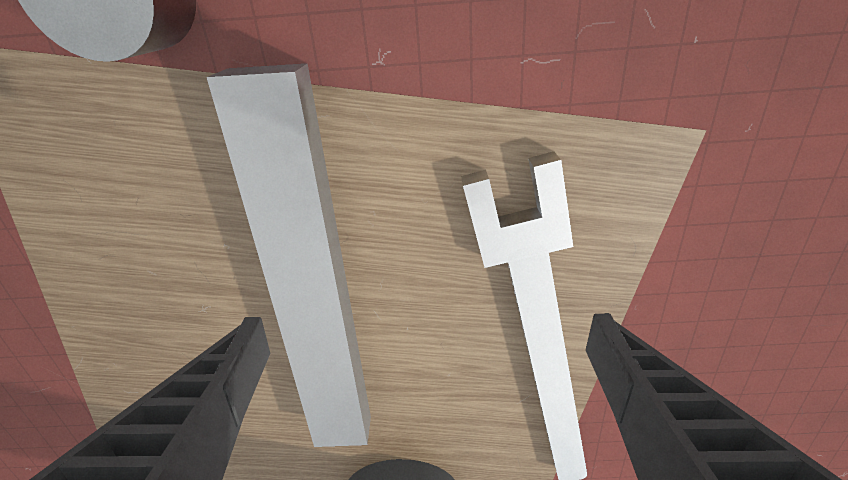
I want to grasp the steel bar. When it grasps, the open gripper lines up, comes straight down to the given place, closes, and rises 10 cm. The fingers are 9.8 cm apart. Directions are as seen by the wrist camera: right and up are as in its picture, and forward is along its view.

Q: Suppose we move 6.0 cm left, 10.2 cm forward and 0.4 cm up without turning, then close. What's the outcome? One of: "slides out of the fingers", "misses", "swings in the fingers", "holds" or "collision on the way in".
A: holds

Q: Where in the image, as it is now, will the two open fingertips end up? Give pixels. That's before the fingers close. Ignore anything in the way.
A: (222, 287) and (405, 285)

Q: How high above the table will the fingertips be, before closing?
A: 0.6 cm

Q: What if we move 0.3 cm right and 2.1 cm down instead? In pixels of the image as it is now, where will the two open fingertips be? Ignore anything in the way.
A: (277, 403) and (599, 400)

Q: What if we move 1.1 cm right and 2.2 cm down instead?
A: (304, 406) and (626, 403)

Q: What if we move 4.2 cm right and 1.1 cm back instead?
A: (401, 343) and (753, 340)
